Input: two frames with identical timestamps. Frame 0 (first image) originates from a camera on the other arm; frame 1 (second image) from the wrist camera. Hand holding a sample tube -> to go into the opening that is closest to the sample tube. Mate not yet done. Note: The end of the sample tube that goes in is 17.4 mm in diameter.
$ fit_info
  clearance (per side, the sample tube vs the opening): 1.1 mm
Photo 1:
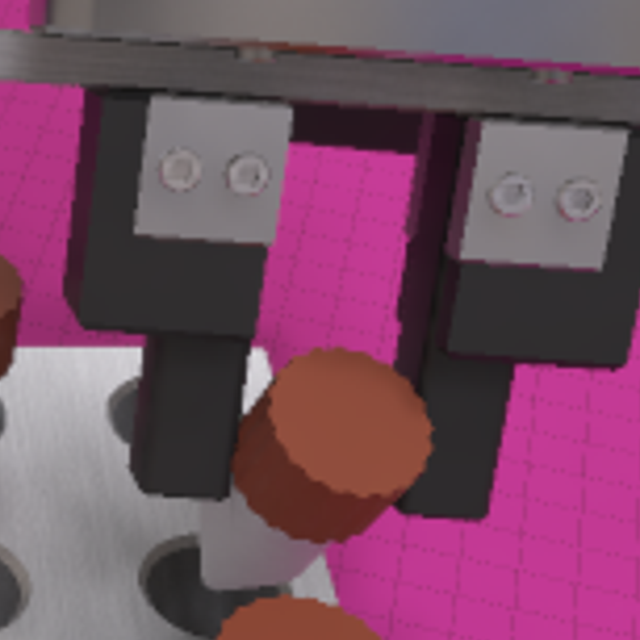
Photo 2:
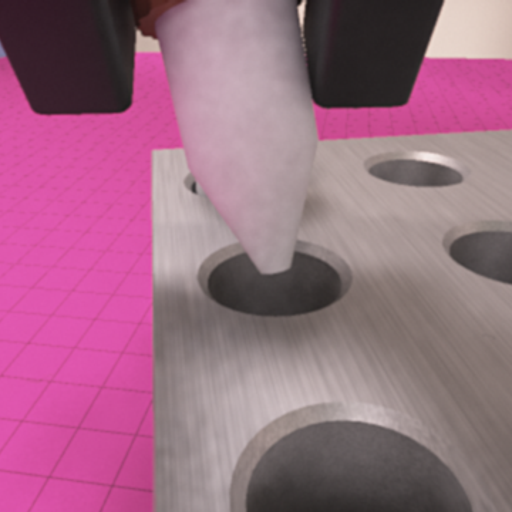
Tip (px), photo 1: [215, 577]
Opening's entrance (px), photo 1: [215, 585]
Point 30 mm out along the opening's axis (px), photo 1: [257, 427]
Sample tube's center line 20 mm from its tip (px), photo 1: [270, 513]
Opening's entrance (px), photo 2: [274, 272]
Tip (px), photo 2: [275, 269]
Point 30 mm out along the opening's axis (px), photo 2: [278, 31]
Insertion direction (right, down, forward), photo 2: [0.01, 0.79, 0.61]
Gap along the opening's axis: 0.9 mm
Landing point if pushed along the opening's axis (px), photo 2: [275, 275]
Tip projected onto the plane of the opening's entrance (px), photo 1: [214, 582]

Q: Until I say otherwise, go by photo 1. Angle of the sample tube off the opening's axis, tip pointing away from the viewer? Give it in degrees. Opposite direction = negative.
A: +16

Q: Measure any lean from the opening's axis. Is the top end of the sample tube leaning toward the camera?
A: Yes

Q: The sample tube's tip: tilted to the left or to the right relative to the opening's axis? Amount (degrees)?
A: Left, 14°

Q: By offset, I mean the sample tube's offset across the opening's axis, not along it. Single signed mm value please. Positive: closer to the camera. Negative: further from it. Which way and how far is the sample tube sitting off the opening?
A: -0.8

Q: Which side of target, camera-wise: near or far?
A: Far.

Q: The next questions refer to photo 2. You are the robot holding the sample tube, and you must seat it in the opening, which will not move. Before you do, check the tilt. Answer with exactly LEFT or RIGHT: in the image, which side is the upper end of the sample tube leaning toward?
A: LEFT

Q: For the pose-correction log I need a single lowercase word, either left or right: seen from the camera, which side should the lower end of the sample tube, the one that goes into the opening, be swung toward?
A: left
